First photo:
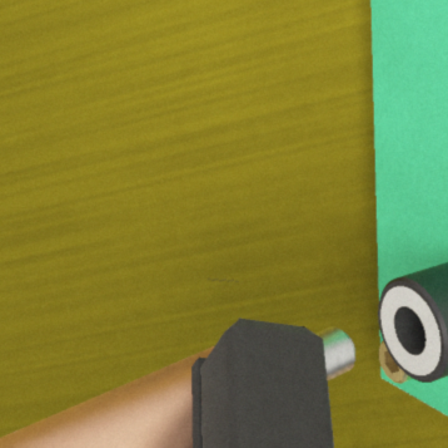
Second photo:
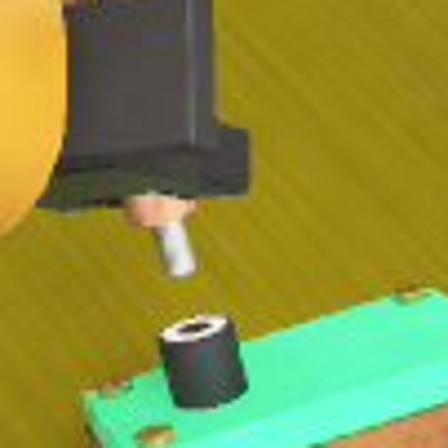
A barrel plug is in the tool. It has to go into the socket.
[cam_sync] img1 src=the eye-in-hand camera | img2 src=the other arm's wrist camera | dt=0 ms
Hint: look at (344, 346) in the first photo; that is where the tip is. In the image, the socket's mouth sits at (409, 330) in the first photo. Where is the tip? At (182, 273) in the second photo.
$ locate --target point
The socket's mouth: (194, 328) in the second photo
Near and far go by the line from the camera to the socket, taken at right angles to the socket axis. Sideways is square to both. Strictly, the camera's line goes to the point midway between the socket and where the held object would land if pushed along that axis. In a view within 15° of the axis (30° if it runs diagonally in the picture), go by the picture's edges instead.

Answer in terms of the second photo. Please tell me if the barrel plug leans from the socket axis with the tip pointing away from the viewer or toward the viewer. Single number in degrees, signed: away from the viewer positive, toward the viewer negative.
+4
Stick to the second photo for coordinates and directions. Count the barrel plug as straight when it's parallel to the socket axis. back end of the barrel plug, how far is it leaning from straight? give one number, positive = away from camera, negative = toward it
-4°
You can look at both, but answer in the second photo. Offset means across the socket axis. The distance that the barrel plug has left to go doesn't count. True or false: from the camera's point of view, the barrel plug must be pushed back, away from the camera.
False
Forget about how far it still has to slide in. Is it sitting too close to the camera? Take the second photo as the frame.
No
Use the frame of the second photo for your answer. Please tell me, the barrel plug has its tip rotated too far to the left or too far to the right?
Too far to the right.
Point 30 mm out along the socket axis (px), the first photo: (200, 403)
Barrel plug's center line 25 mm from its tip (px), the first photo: (166, 429)
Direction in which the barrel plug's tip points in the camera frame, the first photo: [0.81, -0.22, 0.54]
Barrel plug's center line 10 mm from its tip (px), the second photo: (165, 218)
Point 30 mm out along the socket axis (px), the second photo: (151, 157)
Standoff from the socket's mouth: 9.6 mm
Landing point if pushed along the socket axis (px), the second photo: (195, 326)
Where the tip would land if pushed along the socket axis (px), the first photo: (406, 325)
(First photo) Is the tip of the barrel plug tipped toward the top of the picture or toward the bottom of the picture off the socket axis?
Up
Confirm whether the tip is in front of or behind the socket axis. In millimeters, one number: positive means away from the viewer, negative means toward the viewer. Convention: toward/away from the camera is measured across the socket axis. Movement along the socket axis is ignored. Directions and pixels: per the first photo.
+0.3
